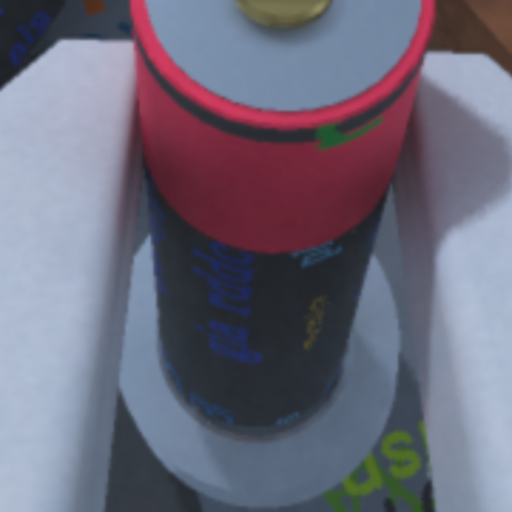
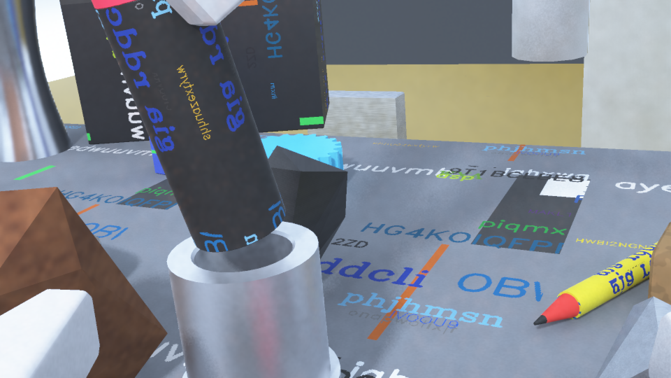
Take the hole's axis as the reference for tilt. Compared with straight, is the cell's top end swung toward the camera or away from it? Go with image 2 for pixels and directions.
The top end is swung toward the camera.
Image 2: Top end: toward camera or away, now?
toward
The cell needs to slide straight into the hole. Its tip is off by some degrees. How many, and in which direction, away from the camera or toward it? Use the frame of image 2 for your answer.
4 degrees, away from the camera.
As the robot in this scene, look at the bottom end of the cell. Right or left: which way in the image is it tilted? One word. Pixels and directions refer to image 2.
right
